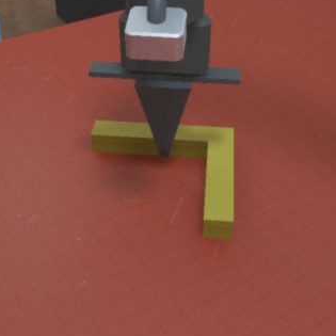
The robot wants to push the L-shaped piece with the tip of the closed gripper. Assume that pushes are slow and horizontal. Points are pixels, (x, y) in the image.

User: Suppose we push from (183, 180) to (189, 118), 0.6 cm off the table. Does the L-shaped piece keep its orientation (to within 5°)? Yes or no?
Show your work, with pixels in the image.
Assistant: In the image, it goes mostly up.
The center of mass is at (186, 159).
The push's line passes through the center of mass.
Pushing up, through the center of mass, slides it with almost no turn.
Answer: Yes
